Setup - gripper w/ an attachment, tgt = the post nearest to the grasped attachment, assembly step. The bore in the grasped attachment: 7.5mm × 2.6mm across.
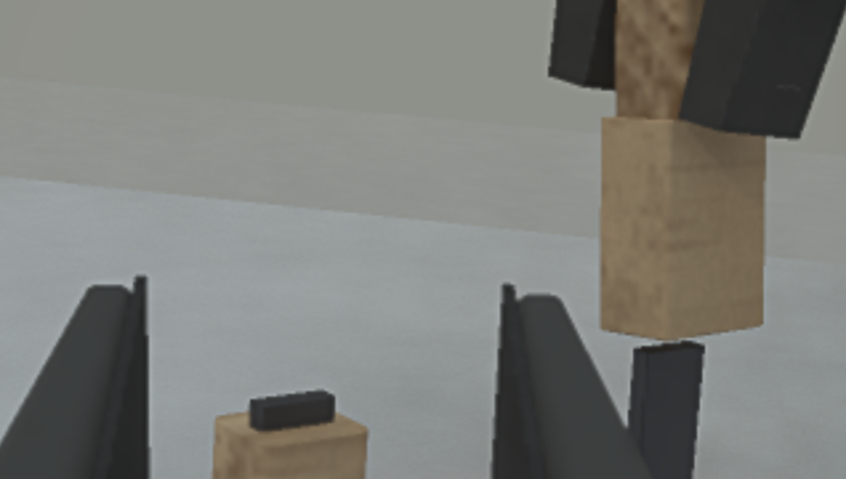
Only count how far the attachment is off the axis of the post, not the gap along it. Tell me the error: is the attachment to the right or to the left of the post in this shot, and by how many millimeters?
To the right, 0.9 millimeters
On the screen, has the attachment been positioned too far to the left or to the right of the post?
It has been positioned too far to the right.
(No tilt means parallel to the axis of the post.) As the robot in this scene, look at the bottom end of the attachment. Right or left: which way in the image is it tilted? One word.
right
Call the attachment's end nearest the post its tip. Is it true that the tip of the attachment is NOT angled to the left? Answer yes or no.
yes
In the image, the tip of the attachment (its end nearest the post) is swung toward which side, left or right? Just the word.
right
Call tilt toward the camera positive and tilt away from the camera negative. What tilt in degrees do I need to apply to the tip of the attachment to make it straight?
-5°
